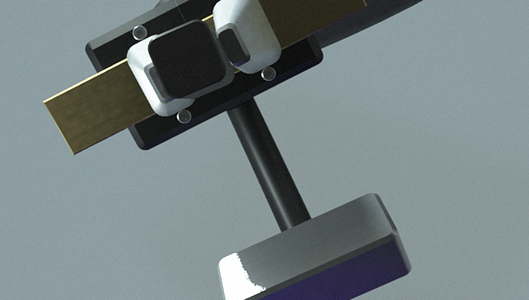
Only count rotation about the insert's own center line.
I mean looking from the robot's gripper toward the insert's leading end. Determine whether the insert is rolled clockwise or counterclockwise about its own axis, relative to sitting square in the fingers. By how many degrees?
4° counterclockwise
